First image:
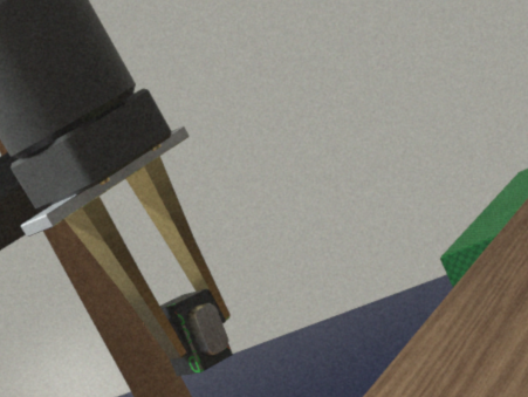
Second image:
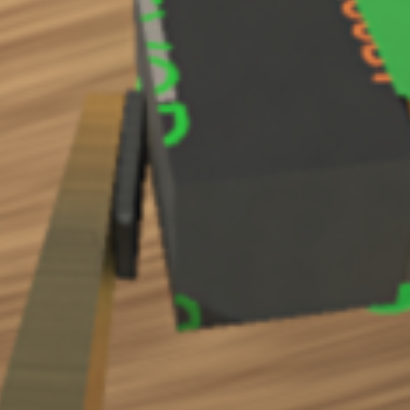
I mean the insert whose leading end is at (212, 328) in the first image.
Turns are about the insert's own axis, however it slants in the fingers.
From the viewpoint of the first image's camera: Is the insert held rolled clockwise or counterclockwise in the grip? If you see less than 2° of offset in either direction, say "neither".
clockwise

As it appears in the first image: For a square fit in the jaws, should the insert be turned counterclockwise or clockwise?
counterclockwise

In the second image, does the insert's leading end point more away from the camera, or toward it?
away

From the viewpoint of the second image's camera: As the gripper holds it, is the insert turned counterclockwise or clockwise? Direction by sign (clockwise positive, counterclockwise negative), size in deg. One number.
-10
